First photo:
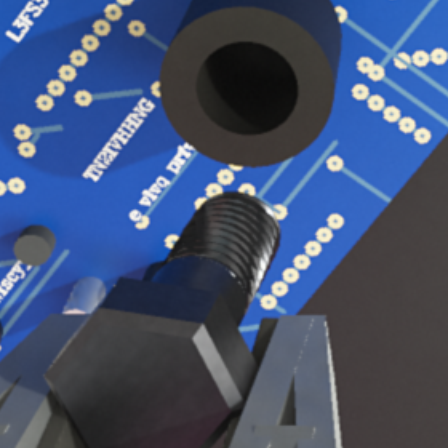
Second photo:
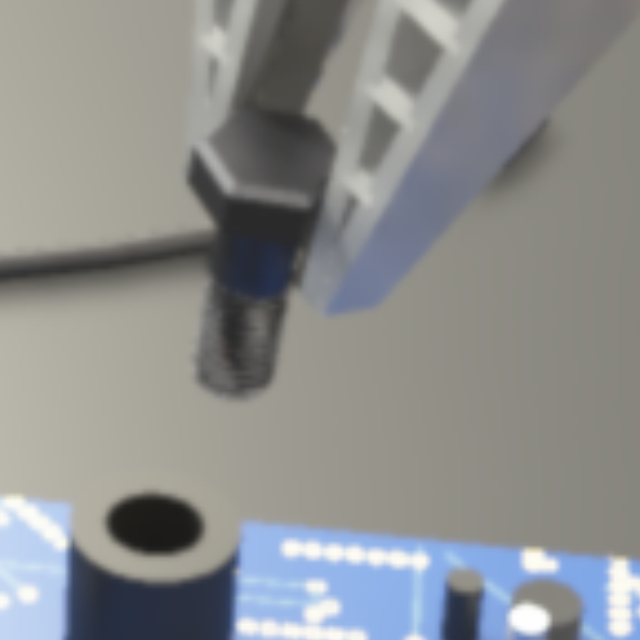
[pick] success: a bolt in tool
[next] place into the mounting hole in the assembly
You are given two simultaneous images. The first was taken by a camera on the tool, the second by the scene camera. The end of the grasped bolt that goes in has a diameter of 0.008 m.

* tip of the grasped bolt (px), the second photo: (231, 372)
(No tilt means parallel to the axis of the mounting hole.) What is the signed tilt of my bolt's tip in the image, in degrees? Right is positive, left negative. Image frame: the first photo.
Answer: 7°
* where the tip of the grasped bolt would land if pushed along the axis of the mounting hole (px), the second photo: (223, 497)
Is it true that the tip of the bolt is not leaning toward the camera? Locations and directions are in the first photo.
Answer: No
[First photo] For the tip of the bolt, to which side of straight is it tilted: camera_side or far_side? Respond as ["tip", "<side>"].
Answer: ["tip", "camera_side"]
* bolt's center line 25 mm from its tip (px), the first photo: (153, 377)
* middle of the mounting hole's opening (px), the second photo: (155, 524)
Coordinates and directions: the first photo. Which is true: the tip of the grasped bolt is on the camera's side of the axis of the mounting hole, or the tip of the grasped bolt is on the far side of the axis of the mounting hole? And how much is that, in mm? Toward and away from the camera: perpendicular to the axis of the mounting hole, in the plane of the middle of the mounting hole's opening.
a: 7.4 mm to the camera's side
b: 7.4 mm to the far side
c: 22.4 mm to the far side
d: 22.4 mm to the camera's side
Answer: b
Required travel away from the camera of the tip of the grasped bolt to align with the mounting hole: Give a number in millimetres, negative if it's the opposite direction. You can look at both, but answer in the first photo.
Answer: -7.4
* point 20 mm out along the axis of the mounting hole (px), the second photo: (165, 356)
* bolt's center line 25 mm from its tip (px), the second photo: (270, 172)
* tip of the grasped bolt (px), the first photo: (237, 229)
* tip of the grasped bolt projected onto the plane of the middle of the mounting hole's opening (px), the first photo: (254, 165)
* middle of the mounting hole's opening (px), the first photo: (247, 88)
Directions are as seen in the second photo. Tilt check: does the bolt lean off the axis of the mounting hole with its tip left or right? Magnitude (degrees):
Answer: left, 5 degrees
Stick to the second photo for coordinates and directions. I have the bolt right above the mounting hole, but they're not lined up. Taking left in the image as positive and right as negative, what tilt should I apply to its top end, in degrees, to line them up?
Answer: 5°
